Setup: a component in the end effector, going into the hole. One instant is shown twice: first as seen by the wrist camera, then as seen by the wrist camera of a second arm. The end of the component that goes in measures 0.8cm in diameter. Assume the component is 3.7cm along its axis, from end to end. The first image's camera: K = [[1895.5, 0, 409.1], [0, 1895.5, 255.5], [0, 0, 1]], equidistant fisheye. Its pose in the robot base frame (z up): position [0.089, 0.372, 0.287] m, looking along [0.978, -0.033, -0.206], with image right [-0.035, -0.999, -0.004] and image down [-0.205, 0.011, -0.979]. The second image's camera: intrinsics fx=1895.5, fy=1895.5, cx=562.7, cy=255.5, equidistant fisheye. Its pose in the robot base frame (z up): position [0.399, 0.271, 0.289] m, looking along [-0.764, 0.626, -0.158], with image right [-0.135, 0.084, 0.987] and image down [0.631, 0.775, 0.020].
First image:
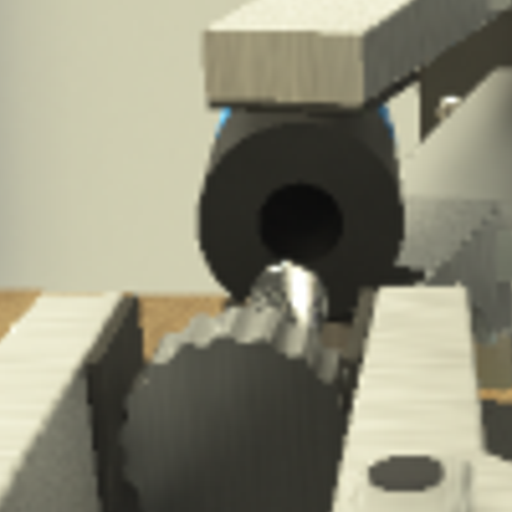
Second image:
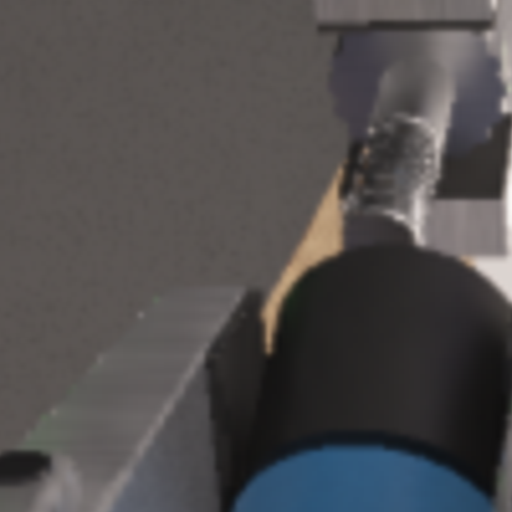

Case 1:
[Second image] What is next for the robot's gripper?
Swing the component's rear end 5° closer to the camera, pivoting on its tip. Shift the component 3.1 mm right and 1.8 mm closer to the camera. Then guide it straight in.
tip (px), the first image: (288, 301)
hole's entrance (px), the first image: (300, 224)
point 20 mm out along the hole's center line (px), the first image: (296, 285)
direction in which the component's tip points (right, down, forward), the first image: [0.05, -0.30, 0.95]
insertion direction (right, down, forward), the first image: [-0.04, -0.30, 0.95]
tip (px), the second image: (380, 245)
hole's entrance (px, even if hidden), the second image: (399, 341)
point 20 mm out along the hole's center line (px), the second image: (421, 200)
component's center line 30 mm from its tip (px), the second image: (417, 87)
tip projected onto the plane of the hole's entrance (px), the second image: (362, 351)
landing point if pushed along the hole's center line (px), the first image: (292, 255)
